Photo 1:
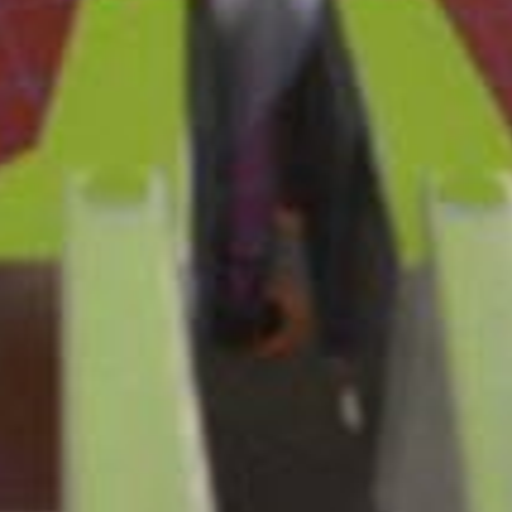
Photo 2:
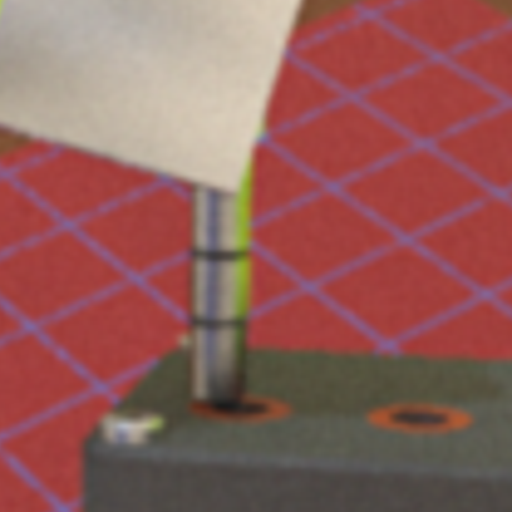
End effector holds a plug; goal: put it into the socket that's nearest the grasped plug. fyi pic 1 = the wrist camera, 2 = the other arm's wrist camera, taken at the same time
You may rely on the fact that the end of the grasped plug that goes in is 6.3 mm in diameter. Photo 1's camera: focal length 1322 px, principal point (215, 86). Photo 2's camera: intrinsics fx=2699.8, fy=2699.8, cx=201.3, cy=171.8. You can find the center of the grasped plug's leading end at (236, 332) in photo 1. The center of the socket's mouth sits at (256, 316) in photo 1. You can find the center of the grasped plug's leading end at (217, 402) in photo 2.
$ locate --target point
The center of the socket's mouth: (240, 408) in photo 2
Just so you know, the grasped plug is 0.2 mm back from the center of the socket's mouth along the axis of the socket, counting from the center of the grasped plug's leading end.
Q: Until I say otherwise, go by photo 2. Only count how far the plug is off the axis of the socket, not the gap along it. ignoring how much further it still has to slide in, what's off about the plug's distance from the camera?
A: it's too far
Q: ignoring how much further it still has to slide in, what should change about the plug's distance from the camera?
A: make it closer
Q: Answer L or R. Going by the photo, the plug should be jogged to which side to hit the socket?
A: R
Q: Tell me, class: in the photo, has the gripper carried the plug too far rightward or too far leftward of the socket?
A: It has carried it too far leftward.
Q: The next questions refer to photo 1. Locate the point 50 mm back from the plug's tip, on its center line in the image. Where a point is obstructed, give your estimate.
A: (264, 7)
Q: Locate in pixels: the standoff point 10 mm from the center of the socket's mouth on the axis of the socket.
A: (261, 264)
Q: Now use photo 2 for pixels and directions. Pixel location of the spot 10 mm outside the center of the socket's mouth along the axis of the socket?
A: (241, 319)
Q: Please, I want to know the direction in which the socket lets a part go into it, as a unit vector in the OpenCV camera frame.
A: [-0.01, 0.99, 0.14]
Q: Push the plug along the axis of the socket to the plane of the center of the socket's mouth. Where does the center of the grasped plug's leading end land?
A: (217, 404)
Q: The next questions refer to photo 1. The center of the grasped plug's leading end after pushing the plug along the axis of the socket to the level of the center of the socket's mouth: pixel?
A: (236, 332)
